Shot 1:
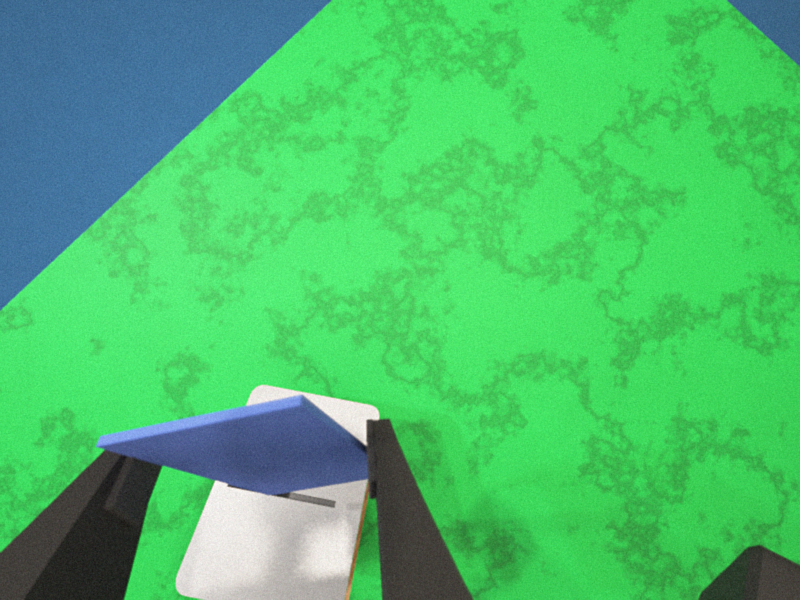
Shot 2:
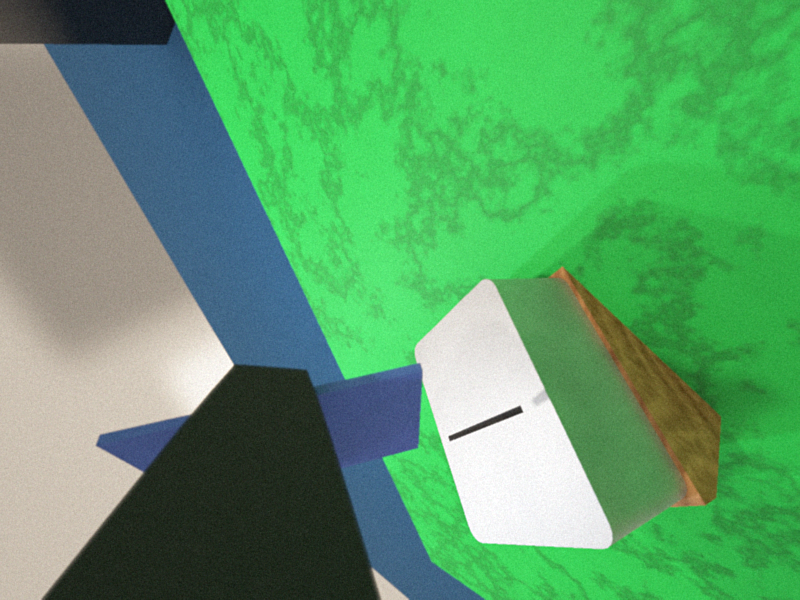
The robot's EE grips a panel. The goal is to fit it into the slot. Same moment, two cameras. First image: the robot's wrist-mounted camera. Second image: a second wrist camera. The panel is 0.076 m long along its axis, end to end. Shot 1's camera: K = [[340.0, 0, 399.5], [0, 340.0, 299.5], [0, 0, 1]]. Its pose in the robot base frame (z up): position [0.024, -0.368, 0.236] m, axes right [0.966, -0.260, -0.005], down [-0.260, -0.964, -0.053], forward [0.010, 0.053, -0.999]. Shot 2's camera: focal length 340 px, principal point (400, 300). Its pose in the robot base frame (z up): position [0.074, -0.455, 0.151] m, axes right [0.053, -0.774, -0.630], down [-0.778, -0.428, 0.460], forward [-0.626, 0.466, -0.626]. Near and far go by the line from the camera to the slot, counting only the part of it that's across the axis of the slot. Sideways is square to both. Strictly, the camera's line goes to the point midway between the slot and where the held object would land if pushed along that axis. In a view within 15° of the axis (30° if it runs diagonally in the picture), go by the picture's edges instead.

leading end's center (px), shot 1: (330, 482)
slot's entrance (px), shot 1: (281, 493)
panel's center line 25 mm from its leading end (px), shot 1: (300, 468)
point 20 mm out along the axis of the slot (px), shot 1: (272, 491)
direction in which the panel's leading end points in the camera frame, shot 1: [0.26, 0.59, 0.76]
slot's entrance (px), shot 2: (480, 426)
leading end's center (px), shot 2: (419, 412)
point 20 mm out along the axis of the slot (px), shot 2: (441, 437)
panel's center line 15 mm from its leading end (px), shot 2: (372, 424)
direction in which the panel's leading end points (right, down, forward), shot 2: [0.97, -0.19, 0.15]
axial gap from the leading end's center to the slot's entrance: 40.7 mm
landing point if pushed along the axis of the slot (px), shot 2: (512, 390)
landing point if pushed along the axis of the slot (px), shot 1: (337, 488)

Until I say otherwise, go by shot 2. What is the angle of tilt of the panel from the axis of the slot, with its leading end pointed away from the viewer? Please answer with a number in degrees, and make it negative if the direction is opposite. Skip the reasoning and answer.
-21

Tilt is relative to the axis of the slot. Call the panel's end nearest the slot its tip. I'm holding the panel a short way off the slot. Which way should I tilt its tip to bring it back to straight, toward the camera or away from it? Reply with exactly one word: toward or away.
away

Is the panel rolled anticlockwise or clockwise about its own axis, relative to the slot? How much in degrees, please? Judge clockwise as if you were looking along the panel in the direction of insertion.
15° anticlockwise

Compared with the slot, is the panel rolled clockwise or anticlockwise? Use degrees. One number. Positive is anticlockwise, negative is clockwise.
15

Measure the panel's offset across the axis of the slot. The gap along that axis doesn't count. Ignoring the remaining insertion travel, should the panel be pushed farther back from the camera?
Yes.
